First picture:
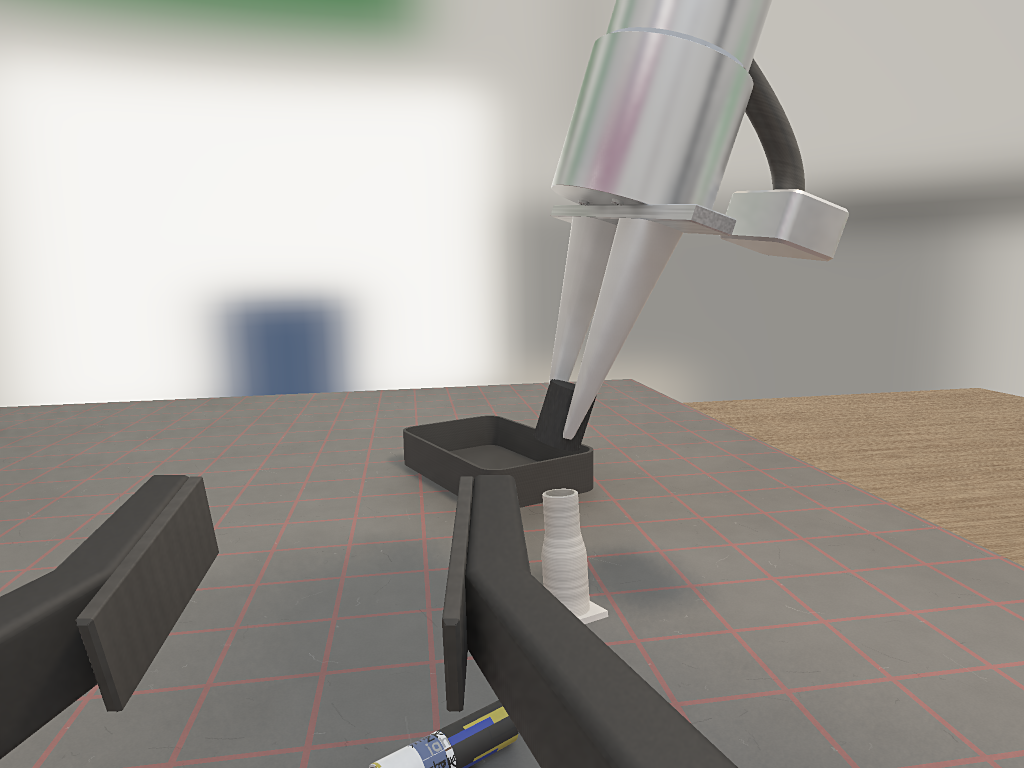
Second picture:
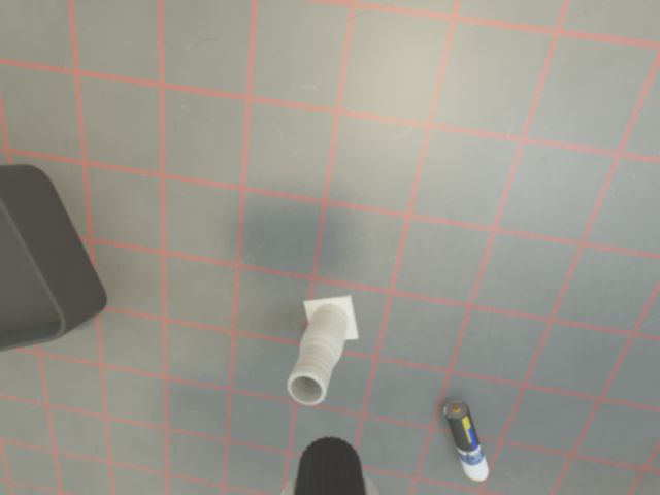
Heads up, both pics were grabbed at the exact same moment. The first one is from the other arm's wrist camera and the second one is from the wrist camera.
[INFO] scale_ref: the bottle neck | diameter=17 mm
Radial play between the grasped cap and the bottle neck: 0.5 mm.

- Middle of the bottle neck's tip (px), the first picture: (560, 492)
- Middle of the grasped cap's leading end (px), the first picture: (556, 442)
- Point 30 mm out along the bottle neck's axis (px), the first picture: (556, 430)
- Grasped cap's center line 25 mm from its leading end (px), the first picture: (572, 389)
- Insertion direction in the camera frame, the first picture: [0.07, 1.00, 0.07]
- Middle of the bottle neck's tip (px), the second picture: (306, 389)
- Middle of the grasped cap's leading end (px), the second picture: (329, 467)
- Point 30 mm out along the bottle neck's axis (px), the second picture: (283, 454)
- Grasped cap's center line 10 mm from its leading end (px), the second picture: (329, 490)
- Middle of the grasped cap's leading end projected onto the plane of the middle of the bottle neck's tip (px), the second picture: (342, 406)
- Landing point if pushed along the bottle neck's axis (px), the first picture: (560, 501)
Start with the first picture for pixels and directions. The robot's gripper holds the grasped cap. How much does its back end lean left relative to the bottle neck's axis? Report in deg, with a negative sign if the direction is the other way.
-21
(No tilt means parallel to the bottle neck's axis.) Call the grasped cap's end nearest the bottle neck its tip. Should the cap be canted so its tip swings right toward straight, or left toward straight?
Right
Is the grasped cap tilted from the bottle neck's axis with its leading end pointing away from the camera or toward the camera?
Away
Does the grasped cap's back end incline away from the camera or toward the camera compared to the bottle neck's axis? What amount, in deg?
Toward, 4°
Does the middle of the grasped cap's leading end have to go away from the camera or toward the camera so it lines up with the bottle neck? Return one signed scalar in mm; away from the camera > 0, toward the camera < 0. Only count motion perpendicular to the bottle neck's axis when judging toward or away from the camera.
17
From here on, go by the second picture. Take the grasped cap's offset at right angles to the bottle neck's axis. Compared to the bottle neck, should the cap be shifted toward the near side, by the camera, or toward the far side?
Toward the near side, 3 mm.
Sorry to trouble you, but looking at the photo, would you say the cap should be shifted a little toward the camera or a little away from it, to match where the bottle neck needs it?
toward
